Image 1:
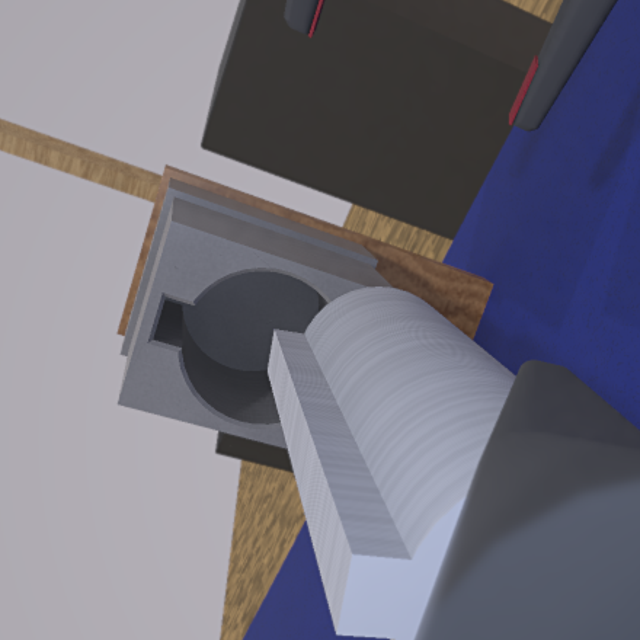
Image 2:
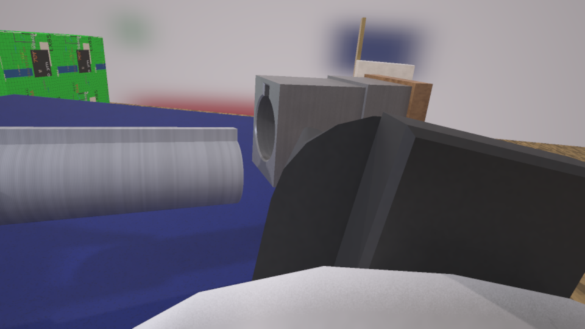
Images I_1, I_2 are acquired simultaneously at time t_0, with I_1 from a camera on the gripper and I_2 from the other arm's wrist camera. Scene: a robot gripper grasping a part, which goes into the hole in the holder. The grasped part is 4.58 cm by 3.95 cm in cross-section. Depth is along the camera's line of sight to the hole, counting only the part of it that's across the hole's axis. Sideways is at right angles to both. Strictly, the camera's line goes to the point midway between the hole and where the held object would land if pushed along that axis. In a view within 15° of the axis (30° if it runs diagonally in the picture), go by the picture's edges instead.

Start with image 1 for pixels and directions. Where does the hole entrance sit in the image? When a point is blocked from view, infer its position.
(264, 350)
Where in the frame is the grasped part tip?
(378, 366)
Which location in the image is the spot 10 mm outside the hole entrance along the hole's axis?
(267, 360)
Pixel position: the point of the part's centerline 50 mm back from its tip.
(419, 425)
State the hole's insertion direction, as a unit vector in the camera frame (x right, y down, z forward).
[-0.29, -0.33, 0.90]
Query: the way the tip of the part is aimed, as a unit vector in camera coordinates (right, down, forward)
[-0.28, -0.30, 0.91]
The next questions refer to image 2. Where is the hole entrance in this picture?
(263, 128)
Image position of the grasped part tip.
(234, 170)
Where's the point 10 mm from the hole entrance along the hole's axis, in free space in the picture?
(248, 128)
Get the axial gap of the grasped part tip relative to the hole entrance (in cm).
2.00 cm
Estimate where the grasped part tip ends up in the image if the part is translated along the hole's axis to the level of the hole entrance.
(266, 168)
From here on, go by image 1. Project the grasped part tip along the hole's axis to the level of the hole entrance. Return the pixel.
(364, 347)
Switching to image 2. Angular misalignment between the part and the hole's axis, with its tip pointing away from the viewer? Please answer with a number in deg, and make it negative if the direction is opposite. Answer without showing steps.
2
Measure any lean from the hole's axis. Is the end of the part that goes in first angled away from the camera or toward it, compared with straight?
away
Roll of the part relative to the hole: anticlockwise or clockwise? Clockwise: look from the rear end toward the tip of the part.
Anticlockwise
